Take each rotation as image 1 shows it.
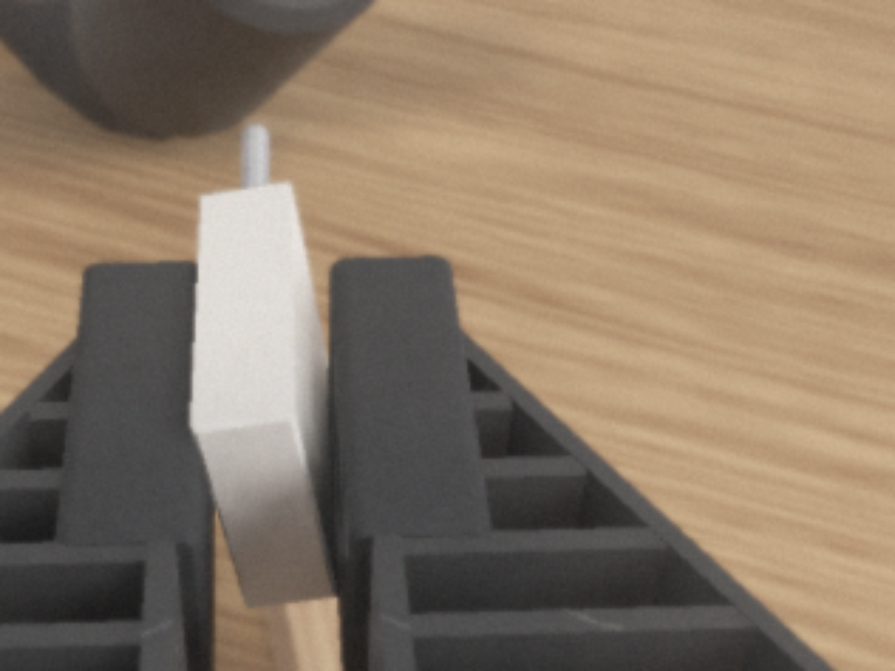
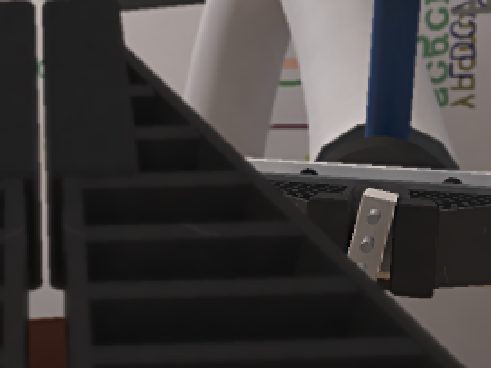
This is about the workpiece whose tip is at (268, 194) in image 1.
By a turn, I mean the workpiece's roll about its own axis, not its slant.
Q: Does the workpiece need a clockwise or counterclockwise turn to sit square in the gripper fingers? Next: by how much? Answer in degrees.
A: Clockwise, 10°
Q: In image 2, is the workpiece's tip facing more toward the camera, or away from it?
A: Toward
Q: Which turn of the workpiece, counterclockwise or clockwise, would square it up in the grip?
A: Clockwise
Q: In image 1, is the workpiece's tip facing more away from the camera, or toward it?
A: Away
